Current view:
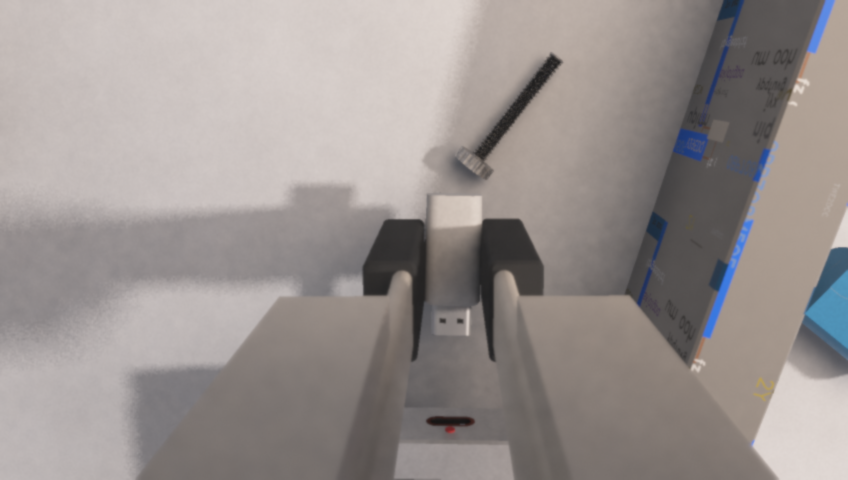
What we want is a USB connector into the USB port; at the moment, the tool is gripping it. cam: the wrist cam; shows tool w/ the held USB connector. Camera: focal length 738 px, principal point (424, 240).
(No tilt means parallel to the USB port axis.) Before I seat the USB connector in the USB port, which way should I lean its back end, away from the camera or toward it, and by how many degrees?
Toward the camera, by 4 degrees.
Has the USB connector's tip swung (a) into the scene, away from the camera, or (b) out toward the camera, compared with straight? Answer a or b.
b
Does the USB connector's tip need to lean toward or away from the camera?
It needs to lean away from the camera.
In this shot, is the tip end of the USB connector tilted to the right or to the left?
It's tilted to the left.
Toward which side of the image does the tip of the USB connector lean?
Left
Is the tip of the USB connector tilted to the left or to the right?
The tip is tilted to the left.
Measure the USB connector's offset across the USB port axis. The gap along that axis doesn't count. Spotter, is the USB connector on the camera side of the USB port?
No
